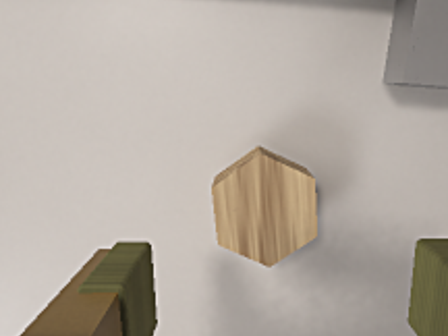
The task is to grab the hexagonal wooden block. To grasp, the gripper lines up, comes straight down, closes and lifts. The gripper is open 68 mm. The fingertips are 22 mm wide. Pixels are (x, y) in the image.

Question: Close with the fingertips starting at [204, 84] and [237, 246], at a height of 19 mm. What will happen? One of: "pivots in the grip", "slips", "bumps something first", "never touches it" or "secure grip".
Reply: bumps something first
